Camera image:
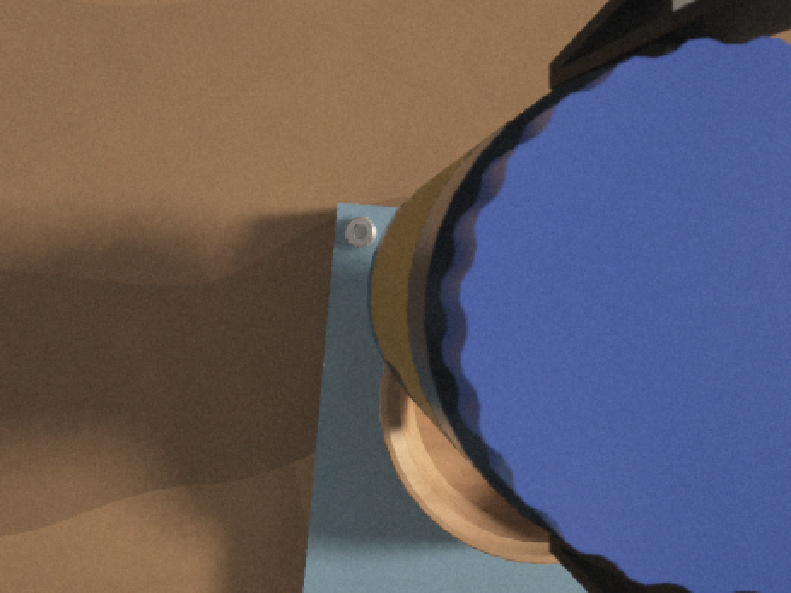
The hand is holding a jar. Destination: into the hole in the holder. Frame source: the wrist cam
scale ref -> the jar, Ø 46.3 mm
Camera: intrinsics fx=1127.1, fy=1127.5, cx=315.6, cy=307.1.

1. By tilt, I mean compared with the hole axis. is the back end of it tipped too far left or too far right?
right
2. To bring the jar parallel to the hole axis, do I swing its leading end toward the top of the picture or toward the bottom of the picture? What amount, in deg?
1 degree down
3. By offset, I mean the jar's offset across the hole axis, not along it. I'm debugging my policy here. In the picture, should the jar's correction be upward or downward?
Downward
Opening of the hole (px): [534, 405]
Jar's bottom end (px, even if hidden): [501, 295]
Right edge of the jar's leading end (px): [625, 295]
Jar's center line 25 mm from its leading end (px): [532, 298]
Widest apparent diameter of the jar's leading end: 248 px
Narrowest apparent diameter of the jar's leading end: 245 px
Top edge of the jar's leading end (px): [502, 171]
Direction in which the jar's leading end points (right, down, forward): [-0.01, -0.03, 1.00]
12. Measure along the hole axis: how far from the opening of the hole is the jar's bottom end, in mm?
Hard to tell when looking along the axis: roughly 0 to 18 mm. A side view would settle it.
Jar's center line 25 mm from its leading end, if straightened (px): [485, 295]
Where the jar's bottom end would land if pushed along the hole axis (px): [506, 295]
